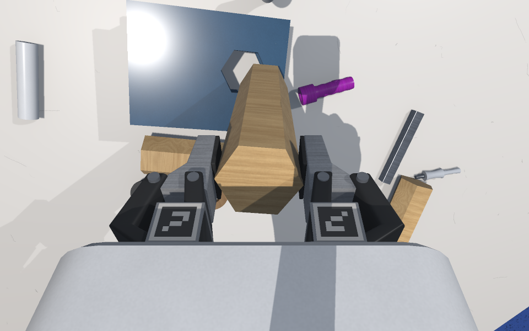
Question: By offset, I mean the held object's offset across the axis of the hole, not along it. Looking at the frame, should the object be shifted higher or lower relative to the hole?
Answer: Higher
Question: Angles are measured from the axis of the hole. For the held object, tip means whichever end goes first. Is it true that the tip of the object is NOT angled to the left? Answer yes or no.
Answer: yes
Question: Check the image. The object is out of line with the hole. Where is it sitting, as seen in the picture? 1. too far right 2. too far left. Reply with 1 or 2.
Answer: 1
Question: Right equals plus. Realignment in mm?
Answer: -14 mm
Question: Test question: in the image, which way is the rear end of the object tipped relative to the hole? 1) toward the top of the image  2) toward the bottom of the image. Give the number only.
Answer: 2
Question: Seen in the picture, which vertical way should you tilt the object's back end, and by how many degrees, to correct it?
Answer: Up, 11°
